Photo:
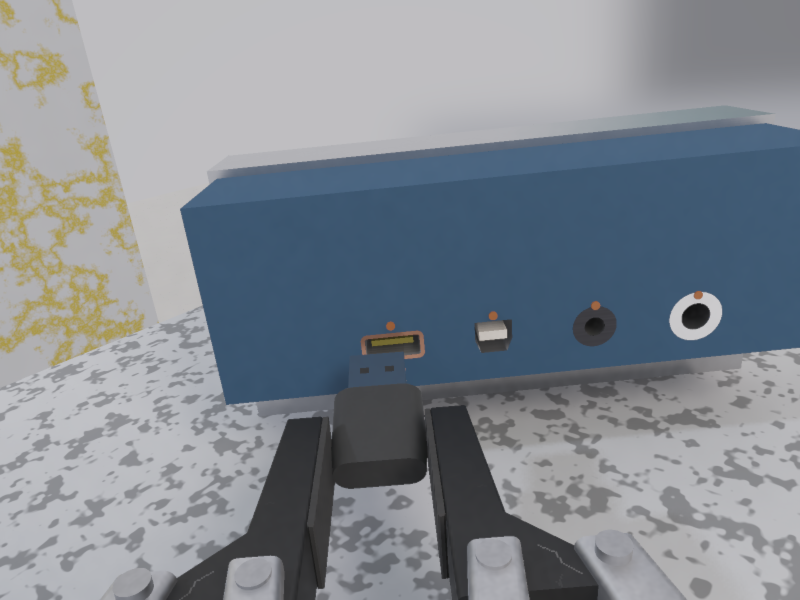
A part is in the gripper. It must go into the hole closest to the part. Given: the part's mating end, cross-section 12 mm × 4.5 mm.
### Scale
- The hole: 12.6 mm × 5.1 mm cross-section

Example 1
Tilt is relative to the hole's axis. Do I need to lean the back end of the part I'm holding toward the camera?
Yes.

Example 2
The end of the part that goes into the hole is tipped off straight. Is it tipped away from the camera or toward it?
toward

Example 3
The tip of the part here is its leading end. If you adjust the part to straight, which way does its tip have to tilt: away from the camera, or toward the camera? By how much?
Away from the camera, 11 degrees

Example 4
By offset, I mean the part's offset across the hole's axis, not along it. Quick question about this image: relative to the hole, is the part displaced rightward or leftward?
It's displaced leftward.

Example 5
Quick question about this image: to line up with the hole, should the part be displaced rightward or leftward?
It should be displaced rightward.
